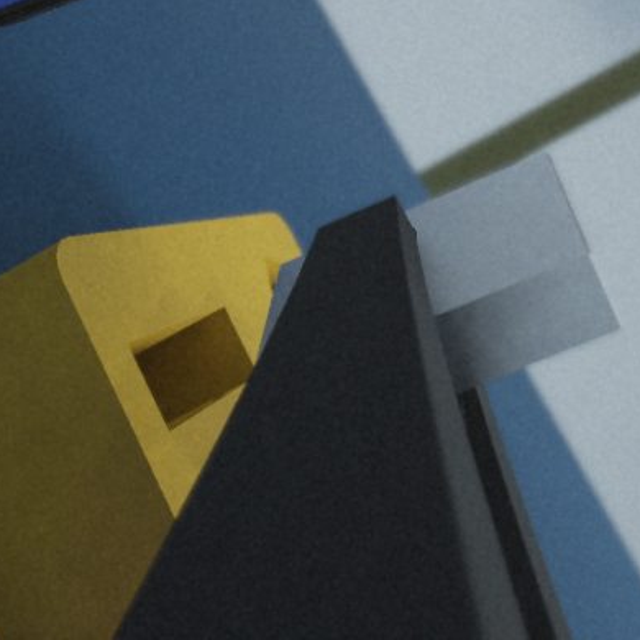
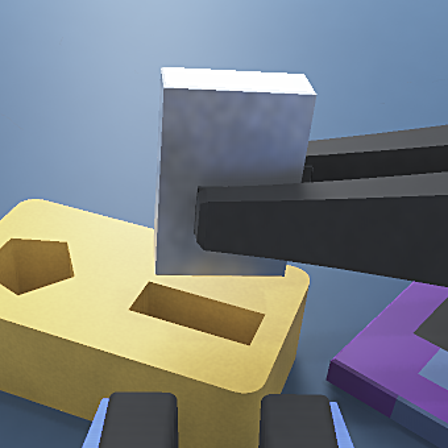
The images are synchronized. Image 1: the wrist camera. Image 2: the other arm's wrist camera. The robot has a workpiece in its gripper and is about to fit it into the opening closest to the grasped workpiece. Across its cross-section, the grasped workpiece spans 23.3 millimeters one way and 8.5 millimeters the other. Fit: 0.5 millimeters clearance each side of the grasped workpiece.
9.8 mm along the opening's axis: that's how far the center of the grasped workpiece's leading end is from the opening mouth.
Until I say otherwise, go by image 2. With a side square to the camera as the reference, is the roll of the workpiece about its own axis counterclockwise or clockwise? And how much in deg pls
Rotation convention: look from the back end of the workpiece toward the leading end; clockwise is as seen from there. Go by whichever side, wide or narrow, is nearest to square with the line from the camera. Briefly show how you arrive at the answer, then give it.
Across its leading end, its midline runs from [154, 263] to [279, 265]
Square to the camera, that would run from [154, 257] to [281, 271]
So it's rolled about 10° counterclockwise
Final answer: 10° counterclockwise

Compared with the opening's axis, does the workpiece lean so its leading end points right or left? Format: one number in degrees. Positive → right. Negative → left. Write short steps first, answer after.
Leading end at [217, 264]
30 mm back along its center line: [235, 103]
If it were straight, that would be at [229, 110]
The difference has a component of 5.8 px right
At about 6.4 px/mm, that's 5.8 / 6.4 = 0.9 mm
Its back end leans asin(0.9 / 30) = 2° that way, so its leading end points left
Final answer: -2

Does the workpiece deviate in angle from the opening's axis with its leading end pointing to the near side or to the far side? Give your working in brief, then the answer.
Leading end at [217, 264]
30 mm back along its center line: [235, 103]
If it were straight, that would be at [229, 110]
The difference has a component of 7.6 px to the far side
At about 2.87 px/mm, that's 7.6 / 2.87 = 2.6 mm
Its back end leans asin(2.6 / 30) = 5° that way, so its leading end points to the near side
Final answer: Near side

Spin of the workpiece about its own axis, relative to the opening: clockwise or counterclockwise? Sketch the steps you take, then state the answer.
Across its leading end, its midline runs from [154, 263] to [279, 265]
Matched to the opening, that would run from [159, 248] to [278, 280]
So it's rolled about 26° counterclockwise
Final answer: Counterclockwise

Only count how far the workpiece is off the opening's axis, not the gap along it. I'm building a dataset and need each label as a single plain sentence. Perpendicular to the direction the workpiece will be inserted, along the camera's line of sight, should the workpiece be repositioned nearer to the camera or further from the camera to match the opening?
It should be repositioned nearer to the camera.

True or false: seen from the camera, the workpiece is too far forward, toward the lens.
False
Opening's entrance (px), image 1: [200, 360]
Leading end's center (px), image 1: [282, 352]
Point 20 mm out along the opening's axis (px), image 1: [355, 276]
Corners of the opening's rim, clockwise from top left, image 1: [126, 342], [224, 306], [258, 374], [169, 431]
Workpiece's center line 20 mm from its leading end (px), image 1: [455, 281]
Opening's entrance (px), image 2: [197, 312]
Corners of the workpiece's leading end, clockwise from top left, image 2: [153, 250], [275, 253], [284, 277], [155, 276]
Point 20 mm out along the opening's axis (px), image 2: [201, 224]
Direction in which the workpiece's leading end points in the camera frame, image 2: [-0.08, 0.79, 0.61]
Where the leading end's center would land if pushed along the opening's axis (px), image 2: [214, 304]
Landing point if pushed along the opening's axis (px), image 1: [205, 394]

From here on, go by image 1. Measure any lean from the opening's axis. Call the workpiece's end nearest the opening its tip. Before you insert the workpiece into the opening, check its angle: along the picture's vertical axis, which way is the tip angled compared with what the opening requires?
Up

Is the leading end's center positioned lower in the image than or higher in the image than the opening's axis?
Lower

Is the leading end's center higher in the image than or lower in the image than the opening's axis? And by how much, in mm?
3.4 mm lower

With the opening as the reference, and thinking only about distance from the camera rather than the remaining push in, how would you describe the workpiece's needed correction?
Further from the camera

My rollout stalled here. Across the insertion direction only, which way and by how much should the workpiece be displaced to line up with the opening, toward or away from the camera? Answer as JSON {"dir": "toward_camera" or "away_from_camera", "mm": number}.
{"dir": "away_from_camera", "mm": 2.3}
